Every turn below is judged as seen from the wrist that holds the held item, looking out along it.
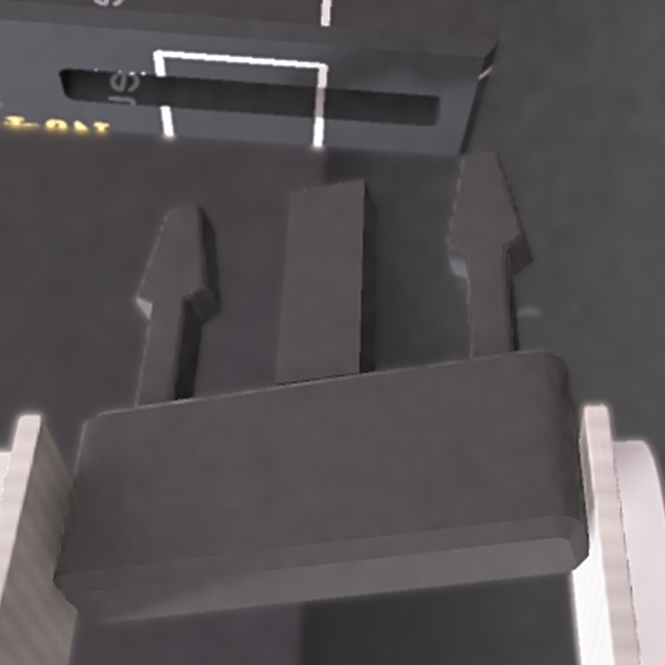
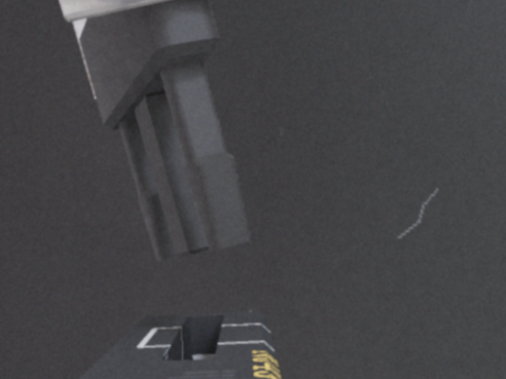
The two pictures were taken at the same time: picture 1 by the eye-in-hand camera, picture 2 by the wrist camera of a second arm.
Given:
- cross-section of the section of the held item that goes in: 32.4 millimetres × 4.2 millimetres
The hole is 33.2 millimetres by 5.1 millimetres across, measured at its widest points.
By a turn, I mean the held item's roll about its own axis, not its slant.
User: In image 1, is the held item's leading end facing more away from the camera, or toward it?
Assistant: away

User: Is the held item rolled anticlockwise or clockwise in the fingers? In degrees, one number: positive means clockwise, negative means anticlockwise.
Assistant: -13

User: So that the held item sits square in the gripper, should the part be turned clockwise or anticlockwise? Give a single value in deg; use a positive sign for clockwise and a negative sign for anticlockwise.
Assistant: 13
